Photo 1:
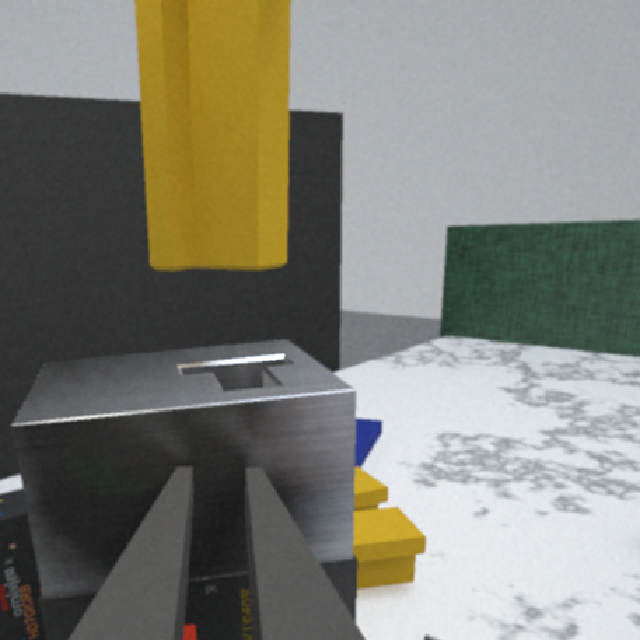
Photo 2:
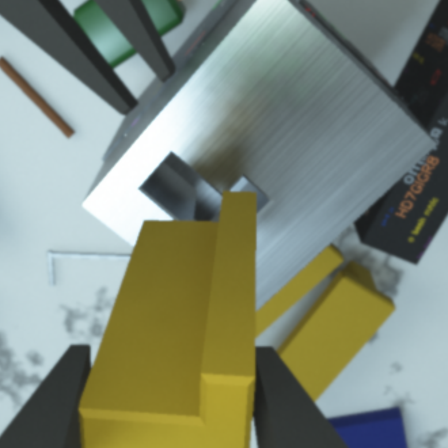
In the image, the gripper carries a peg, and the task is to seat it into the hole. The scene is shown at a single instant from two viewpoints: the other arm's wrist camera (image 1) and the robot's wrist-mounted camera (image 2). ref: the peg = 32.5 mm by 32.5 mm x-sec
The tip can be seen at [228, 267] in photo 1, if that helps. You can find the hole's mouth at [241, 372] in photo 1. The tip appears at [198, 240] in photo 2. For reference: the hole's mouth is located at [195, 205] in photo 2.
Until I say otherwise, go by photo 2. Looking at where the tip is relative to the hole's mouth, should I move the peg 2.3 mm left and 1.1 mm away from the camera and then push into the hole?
Not yet. Turn the peg 40.4 degrees clockwise, as seen from its rear end. Then make that move, and push it straight in.

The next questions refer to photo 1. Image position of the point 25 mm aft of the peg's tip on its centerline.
[226, 175]

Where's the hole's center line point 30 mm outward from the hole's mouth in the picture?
[236, 274]

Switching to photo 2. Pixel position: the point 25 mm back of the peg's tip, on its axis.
[191, 278]

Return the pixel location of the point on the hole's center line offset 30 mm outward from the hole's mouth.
[190, 239]

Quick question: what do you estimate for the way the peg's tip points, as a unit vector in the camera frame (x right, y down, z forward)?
[0.14, -0.48, 0.87]

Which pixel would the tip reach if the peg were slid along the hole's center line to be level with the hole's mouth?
[202, 203]

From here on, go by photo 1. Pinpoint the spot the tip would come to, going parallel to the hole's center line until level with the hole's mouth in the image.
[233, 372]
